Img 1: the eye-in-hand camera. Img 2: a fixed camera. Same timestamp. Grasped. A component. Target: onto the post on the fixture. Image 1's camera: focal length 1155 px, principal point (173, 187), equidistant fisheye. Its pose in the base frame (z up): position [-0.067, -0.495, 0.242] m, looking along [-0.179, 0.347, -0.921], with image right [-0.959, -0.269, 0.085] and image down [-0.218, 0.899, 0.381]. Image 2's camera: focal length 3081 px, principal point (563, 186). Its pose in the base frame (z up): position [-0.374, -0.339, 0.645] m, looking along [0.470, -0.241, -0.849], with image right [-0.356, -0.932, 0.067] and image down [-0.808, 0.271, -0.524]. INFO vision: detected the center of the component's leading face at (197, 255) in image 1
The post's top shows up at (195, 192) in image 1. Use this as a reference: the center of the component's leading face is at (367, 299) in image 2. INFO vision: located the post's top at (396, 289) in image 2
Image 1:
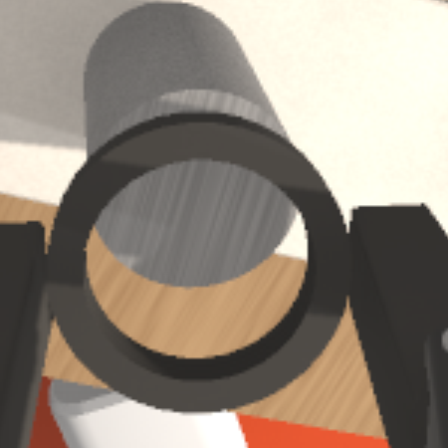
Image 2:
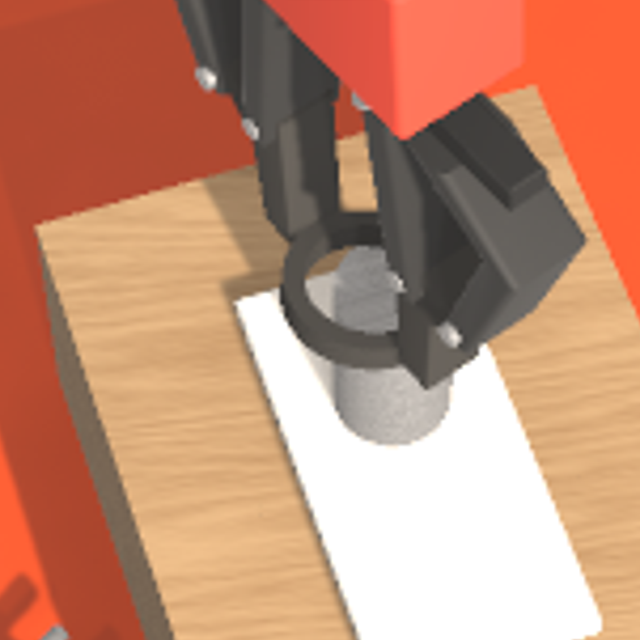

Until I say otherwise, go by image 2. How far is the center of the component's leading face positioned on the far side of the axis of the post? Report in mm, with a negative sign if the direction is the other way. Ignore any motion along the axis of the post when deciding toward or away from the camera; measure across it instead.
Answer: -4.0

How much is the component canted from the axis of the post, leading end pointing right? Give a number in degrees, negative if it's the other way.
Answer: -4.5

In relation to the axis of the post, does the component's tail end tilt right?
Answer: yes

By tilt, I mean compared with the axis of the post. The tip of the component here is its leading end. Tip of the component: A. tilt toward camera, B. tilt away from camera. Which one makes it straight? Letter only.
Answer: B

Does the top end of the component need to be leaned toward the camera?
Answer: Yes
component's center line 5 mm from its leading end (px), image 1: (199, 268)
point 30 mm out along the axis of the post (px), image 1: (229, 316)
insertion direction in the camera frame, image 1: [-0.09, -0.38, 0.92]
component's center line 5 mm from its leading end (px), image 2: (369, 283)
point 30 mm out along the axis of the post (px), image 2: (399, 210)
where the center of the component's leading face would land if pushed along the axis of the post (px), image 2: (367, 306)
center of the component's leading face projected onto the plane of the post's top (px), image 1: (194, 245)

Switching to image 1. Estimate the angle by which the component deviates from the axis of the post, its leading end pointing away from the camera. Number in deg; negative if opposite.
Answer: 8.5
